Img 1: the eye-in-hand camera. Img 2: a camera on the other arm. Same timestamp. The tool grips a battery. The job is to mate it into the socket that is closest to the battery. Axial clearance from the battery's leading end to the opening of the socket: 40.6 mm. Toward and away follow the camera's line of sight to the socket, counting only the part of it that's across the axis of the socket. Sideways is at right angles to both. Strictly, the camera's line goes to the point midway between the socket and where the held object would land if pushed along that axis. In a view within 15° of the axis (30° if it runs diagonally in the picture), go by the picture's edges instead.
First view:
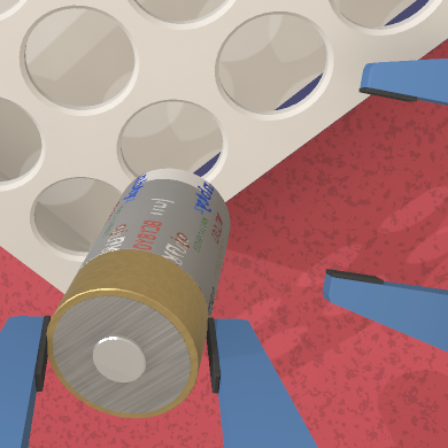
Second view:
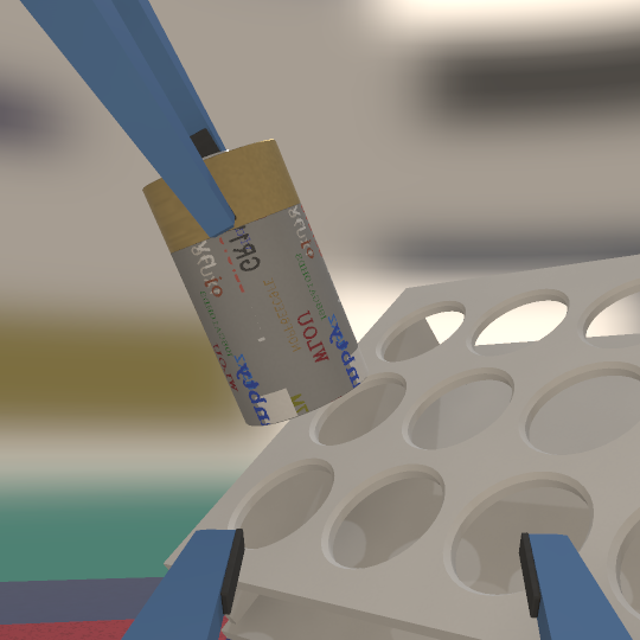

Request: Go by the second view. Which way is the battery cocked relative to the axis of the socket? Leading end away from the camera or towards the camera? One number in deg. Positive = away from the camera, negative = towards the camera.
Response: -11
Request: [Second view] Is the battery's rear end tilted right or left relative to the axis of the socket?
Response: Right
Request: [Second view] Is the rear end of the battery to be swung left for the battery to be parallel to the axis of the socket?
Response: Yes
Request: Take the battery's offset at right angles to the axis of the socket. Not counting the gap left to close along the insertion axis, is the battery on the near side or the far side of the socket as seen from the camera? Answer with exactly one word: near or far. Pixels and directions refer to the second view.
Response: far
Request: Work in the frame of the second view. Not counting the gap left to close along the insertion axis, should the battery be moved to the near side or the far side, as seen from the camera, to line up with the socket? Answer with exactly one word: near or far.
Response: near
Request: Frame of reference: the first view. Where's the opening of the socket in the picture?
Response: (172, 149)
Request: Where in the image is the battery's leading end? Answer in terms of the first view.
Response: (173, 220)
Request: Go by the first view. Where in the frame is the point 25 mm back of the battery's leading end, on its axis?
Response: (155, 266)
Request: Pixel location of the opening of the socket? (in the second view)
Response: (382, 513)
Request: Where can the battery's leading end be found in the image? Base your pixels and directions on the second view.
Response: (308, 396)
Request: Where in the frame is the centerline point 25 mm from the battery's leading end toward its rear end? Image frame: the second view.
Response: (269, 304)
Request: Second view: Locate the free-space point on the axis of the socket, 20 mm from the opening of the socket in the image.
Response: (346, 459)
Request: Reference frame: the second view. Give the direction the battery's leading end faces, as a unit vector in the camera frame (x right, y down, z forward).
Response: [0.35, 0.91, 0.20]
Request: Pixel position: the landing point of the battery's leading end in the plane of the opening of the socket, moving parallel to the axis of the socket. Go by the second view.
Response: (382, 509)
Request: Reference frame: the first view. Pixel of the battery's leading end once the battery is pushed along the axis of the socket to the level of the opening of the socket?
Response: (168, 148)
